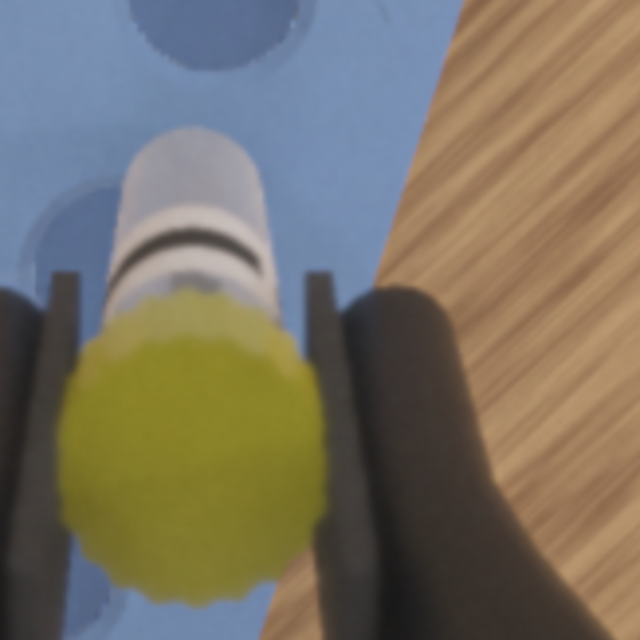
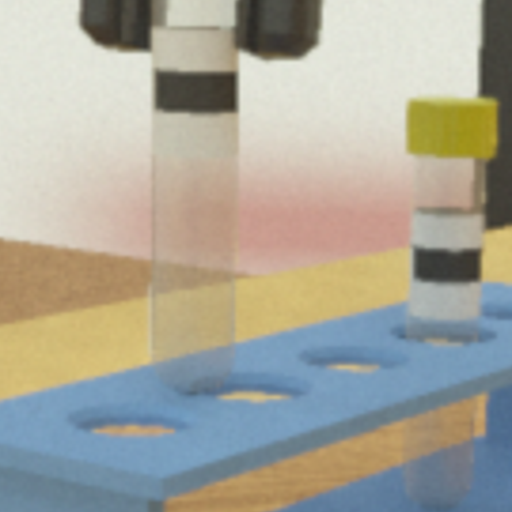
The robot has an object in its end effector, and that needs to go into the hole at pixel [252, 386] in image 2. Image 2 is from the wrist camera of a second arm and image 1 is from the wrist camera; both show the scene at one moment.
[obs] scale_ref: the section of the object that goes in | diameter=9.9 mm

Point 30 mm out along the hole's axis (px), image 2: (256, 139)
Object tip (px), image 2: (192, 392)
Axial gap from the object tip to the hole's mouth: 0.2 mm
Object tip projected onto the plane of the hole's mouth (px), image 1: (192, 183)
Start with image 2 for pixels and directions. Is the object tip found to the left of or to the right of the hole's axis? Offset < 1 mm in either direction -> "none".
Left
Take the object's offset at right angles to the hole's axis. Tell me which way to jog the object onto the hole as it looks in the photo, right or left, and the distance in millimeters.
Right, 7.2 millimeters
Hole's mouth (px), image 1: (121, 278)
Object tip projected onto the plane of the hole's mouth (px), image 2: (192, 394)
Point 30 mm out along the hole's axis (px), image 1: (103, 415)
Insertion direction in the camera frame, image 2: [-0.03, 0.97, 0.23]
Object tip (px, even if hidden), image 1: (192, 183)
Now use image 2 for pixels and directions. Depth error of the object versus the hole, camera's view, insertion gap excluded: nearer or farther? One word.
nearer
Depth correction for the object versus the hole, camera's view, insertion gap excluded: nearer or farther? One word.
farther
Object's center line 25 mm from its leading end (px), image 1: (192, 274)
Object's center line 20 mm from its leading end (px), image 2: (193, 226)
